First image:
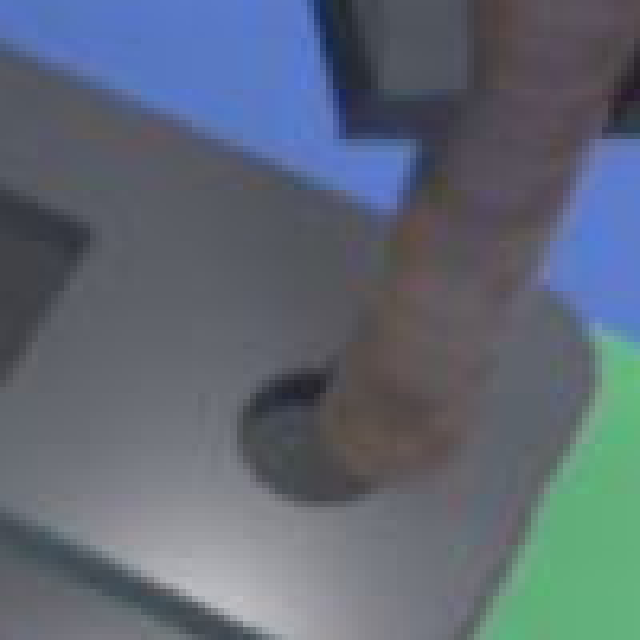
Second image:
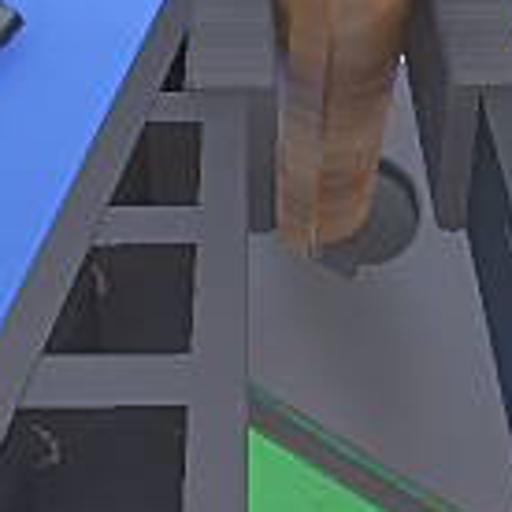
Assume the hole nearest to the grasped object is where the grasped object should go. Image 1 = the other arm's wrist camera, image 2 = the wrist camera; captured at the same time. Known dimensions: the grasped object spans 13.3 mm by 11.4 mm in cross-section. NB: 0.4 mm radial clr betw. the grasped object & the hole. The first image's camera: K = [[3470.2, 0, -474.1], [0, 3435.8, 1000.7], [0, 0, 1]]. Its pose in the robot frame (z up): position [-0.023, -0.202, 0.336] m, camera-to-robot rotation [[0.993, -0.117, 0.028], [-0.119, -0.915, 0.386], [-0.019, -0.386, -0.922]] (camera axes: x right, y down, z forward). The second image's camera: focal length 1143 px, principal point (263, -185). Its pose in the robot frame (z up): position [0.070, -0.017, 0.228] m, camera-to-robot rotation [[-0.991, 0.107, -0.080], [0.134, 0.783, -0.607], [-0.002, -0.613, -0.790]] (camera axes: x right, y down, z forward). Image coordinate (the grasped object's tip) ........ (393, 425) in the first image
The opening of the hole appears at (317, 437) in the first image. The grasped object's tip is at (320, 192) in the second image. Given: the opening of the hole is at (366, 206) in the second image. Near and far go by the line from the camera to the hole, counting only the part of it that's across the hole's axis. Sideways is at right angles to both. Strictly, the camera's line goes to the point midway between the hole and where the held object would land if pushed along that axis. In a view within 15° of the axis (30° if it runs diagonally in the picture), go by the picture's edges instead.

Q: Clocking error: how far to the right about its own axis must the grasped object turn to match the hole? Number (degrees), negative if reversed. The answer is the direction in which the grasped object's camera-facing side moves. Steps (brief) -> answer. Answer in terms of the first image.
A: Across its tip, its midline runs from (325, 401) to (461, 450)
Matched to the hole, that would run from (328, 395) to (458, 456)
So it's rolled about 6° to the right
Final answer: -6
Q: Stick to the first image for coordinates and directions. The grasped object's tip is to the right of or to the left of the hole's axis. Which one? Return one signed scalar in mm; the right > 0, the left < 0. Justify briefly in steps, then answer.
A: Tip at (393, 425), hole at (317, 437)
Gap along the axis ≈ 2.8 mm
Pushed straight in, it lands at (385, 444)
Its miss has a component of 66.3 px to the right
Scale that way ≈ 12.65 px/mm
Offset = 66.3 / 12.65 = 5.2 mm
Final answer: 5.2
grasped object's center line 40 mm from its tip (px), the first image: (516, 113)
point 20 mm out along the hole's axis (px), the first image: (368, 294)
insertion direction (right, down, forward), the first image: [0.02, 0.39, 0.92]
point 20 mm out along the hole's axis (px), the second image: (379, 140)
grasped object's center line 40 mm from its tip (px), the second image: (338, 30)
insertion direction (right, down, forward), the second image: [0.00, 0.61, 0.79]
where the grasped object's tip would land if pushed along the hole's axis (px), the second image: (319, 200)
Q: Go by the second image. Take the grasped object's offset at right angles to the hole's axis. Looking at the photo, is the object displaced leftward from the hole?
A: Yes
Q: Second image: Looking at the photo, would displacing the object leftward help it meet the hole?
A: No
